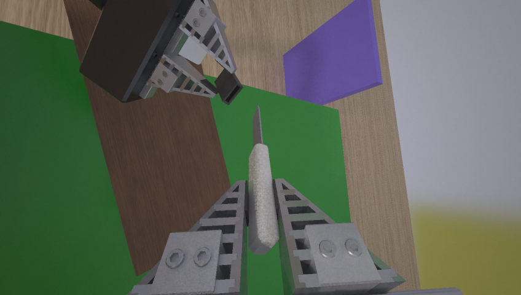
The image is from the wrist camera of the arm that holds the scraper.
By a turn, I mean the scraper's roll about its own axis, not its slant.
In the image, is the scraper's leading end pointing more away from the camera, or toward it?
Away
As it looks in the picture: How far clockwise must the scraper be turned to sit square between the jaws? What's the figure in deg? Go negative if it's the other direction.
-23
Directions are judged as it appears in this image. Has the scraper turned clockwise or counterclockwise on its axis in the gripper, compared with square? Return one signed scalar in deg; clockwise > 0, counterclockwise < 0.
23
